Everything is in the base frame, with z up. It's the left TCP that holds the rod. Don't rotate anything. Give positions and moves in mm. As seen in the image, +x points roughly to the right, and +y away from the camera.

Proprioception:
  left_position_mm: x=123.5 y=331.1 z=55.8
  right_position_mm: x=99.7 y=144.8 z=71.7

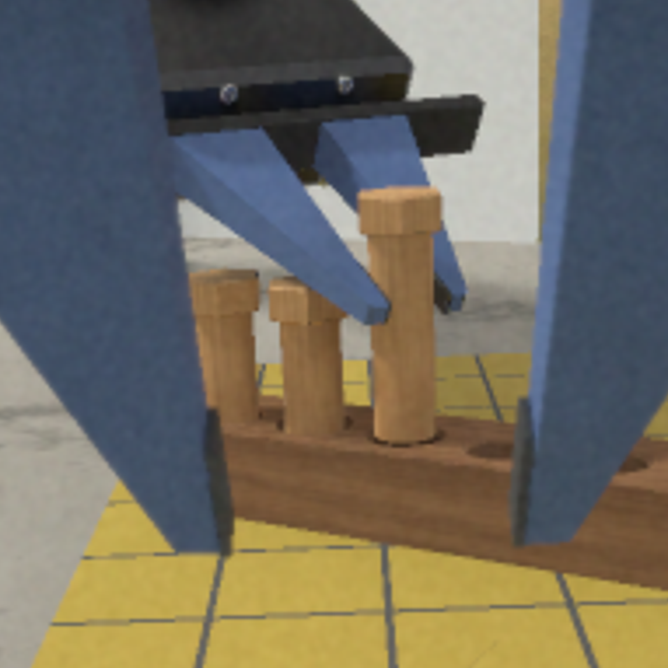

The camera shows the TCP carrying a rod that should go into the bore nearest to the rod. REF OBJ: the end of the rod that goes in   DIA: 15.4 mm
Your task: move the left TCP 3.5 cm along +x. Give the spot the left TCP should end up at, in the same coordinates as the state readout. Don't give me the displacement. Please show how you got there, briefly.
Now at x=123.5 y=331.1 z=55.8
Move by x=35.0 y=0.0 z=0.0
x: 123.5 + 35.0 = 158.5
y: 331.1 + 0.0 = 331.1
z: 55.8 + 0.0 = 55.8
Final answer: x=158.5 y=331.1 z=55.8
